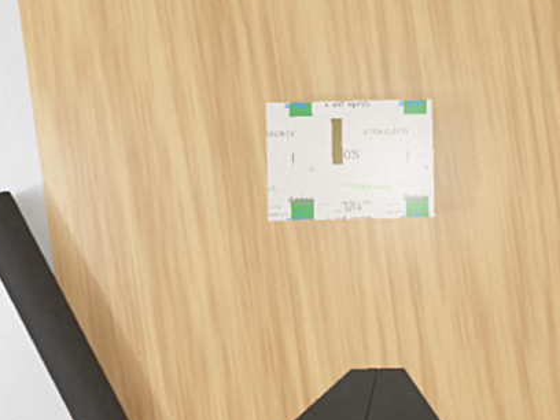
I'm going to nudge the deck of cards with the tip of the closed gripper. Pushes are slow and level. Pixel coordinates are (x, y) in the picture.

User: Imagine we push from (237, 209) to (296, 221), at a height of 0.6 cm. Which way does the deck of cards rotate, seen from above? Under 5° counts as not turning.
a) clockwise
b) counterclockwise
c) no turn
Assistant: b

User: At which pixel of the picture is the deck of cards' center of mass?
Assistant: (352, 160)

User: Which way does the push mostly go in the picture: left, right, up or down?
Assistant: right
